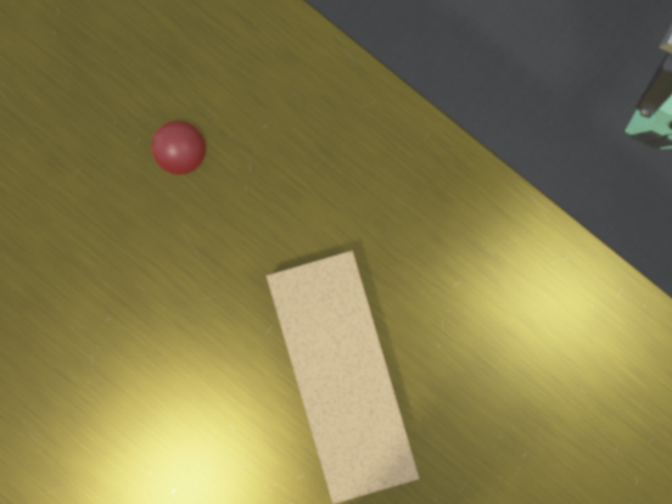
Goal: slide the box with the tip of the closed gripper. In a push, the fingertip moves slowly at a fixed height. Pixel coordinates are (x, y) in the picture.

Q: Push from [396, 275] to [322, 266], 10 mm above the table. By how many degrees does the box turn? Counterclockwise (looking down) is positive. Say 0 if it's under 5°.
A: 20

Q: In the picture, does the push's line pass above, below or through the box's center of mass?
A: Above it

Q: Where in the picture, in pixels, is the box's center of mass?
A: [342, 374]
